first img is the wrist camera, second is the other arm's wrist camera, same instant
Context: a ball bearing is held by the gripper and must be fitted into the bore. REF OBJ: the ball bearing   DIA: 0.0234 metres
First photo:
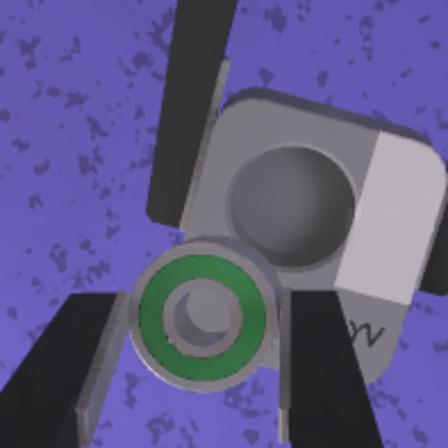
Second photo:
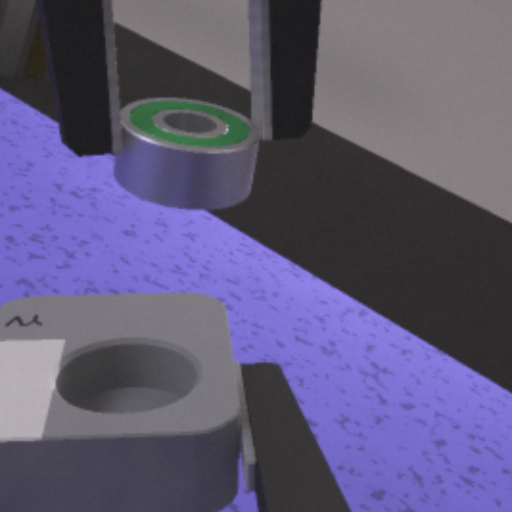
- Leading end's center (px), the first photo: (213, 305)
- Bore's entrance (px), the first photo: (292, 208)
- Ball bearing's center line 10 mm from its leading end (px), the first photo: (202, 318)
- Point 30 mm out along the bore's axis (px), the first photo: (293, 254)
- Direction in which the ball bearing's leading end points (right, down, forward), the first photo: [0.05, -0.08, 1.00]
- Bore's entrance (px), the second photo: (126, 372)
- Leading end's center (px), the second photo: (182, 178)
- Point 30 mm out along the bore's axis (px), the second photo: (117, 205)
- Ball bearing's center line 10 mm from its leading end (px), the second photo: (189, 123)
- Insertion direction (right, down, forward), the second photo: [0.00, 0.91, 0.41]
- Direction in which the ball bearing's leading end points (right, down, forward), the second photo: [-0.15, 0.85, 0.50]
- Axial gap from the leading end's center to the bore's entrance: 31 mm
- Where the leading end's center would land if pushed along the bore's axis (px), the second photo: (186, 339)
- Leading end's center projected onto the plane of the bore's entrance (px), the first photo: (225, 251)
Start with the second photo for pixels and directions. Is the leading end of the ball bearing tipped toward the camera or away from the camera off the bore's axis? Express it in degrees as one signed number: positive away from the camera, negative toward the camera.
7
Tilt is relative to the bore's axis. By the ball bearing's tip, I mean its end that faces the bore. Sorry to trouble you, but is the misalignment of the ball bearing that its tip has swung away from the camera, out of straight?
Yes
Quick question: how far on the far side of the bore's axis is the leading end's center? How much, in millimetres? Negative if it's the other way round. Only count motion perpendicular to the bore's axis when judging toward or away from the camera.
11
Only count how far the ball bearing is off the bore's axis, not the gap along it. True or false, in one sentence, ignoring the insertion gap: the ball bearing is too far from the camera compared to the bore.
True, it is too far from the camera.
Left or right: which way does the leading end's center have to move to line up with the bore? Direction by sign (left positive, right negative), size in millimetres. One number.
11
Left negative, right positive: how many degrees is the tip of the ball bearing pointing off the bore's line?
-8°
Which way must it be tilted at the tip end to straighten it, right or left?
right
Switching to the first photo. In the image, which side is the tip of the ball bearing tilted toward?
Right
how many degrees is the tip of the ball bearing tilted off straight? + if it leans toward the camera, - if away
-8°
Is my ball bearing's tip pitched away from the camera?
Yes.
